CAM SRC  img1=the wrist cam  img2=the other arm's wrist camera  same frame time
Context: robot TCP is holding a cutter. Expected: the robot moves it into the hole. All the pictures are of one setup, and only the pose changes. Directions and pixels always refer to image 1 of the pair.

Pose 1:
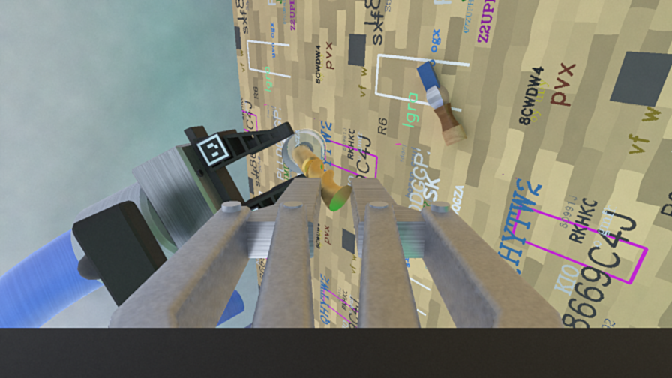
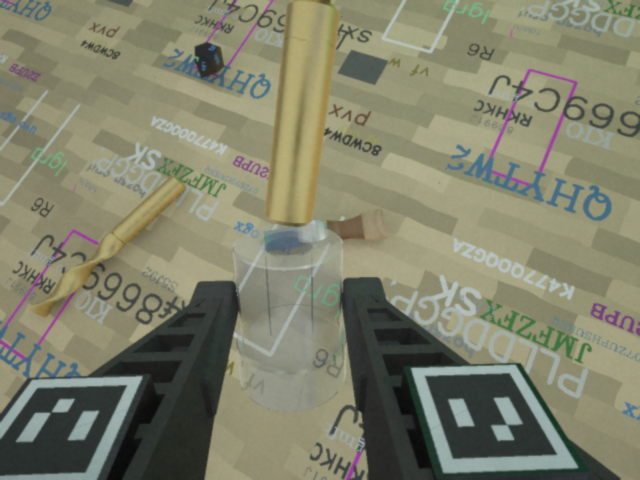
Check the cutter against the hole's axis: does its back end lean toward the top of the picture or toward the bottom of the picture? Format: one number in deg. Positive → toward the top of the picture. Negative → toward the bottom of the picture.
-3
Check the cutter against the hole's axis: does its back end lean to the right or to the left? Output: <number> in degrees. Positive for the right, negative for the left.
13
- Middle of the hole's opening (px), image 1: (302, 153)
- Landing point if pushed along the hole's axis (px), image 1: (302, 153)

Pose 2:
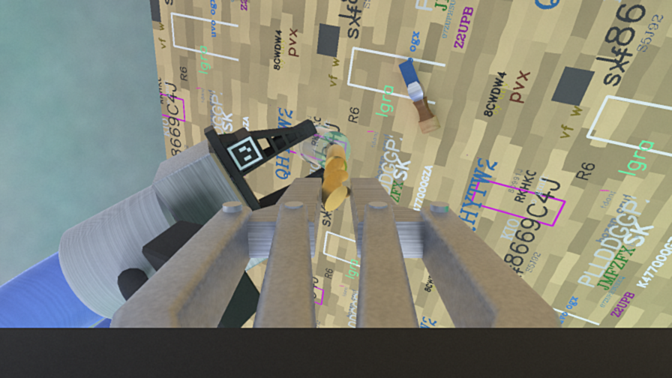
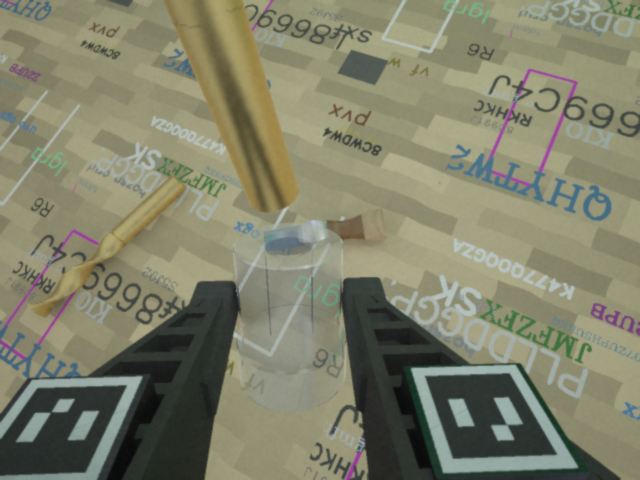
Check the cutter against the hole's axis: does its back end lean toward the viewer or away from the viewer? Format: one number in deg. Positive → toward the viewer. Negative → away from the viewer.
23
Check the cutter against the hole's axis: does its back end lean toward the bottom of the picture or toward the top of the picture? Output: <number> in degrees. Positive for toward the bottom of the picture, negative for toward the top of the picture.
8
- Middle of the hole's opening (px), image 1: (333, 150)
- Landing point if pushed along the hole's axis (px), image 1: (328, 150)

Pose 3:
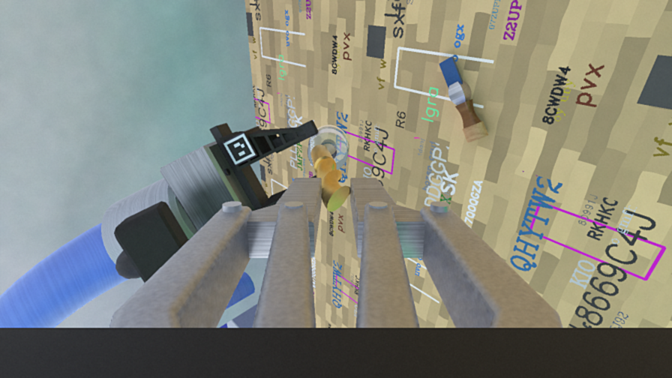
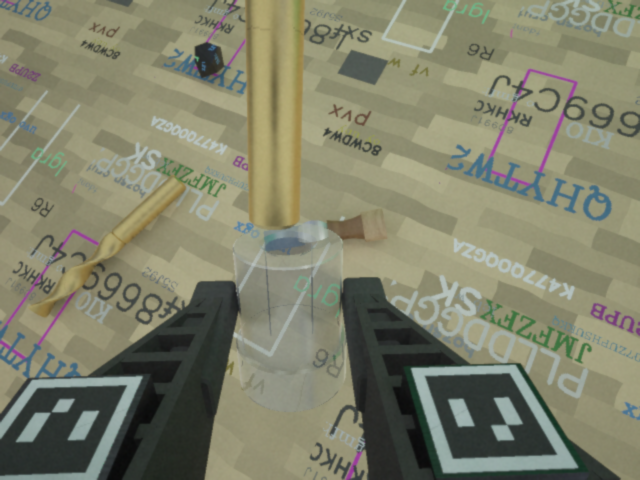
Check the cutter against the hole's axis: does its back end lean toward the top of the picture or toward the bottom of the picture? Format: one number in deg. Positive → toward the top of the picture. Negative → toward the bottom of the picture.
0
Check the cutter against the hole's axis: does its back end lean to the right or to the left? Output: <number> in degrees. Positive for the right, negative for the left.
6
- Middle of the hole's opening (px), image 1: (327, 152)
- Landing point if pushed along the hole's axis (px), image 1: (320, 151)

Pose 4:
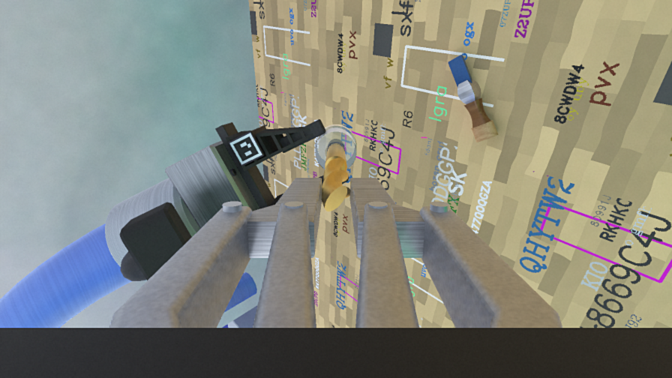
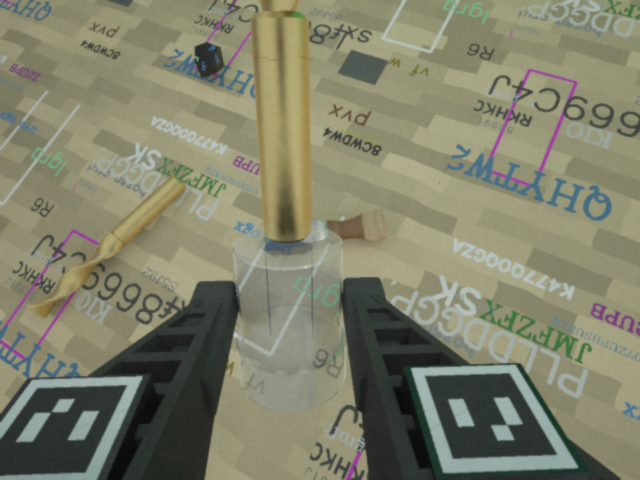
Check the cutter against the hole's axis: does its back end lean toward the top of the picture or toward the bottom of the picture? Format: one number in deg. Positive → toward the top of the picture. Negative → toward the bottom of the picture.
0
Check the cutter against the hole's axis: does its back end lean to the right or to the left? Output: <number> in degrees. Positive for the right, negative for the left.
0
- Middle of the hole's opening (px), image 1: (335, 152)
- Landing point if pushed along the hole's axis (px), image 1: (335, 152)
